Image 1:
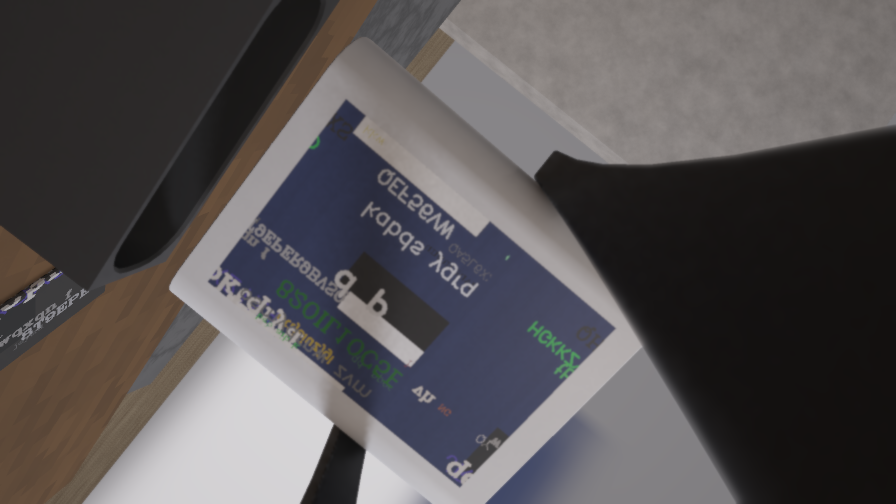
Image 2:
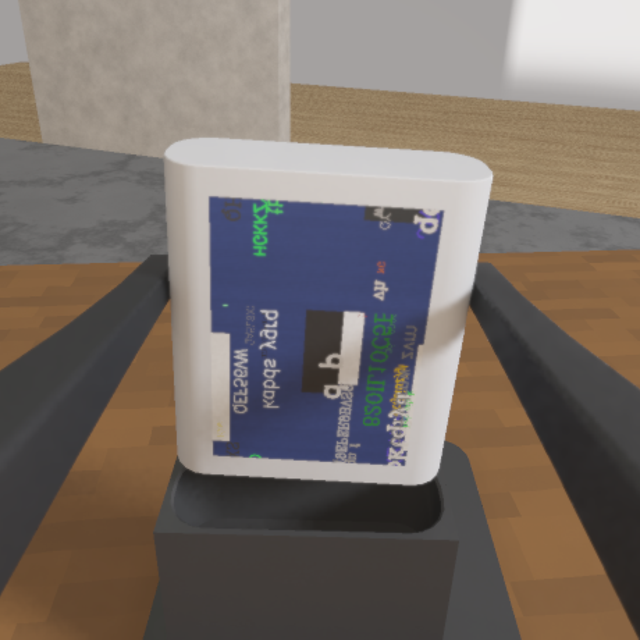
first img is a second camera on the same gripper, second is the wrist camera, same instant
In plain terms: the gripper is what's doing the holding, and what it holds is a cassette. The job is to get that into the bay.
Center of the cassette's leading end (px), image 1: [269, 169]
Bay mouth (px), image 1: [220, 137]
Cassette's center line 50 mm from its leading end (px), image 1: [493, 356]
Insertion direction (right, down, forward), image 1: [-0.79, -0.62, -0.04]
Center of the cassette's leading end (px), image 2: [309, 448]
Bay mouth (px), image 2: [307, 489]
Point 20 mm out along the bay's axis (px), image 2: [309, 416]
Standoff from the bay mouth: 8.7 mm
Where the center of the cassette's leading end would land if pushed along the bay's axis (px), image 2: [308, 478]
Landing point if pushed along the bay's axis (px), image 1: [228, 137]
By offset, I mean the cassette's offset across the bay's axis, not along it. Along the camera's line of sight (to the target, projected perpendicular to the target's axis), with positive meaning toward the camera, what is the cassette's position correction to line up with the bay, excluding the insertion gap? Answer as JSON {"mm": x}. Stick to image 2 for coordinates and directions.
{"mm": 3.0}
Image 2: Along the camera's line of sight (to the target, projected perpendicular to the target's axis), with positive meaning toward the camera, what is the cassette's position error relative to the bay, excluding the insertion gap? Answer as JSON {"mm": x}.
{"mm": -3.0}
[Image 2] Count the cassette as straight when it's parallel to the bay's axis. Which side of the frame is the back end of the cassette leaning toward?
Right
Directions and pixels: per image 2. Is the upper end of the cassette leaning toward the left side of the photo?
No
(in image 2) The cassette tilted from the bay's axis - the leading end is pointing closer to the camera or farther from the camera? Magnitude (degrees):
Closer, 1 degree
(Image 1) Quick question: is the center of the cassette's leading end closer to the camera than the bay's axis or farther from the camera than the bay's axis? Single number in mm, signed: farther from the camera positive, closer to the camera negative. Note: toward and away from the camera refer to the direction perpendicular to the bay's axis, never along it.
2.9
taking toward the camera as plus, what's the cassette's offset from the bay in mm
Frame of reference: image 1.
-2.9 mm
